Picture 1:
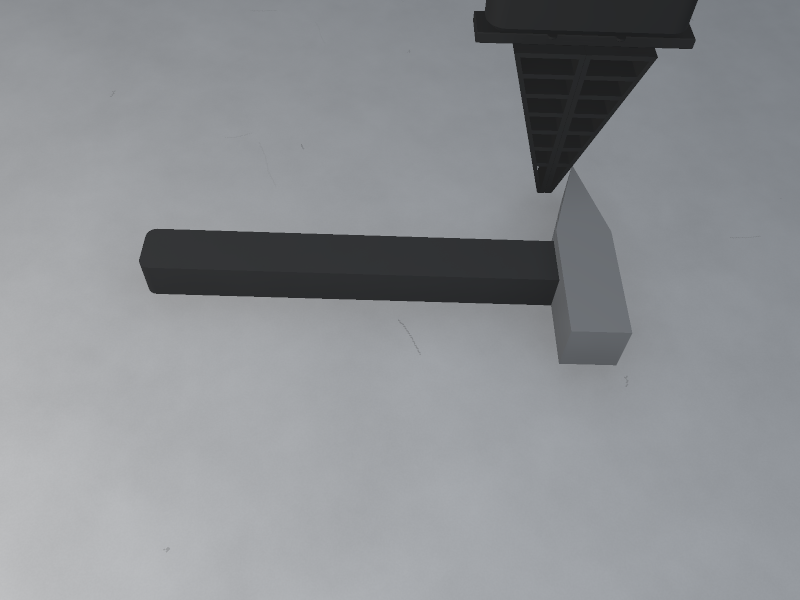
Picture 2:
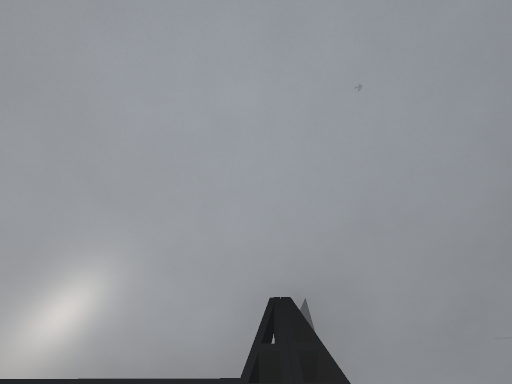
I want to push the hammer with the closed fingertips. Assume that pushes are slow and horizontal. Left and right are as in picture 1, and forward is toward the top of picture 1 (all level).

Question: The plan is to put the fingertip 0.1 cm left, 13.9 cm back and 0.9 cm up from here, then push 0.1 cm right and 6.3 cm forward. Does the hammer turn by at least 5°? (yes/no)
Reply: no
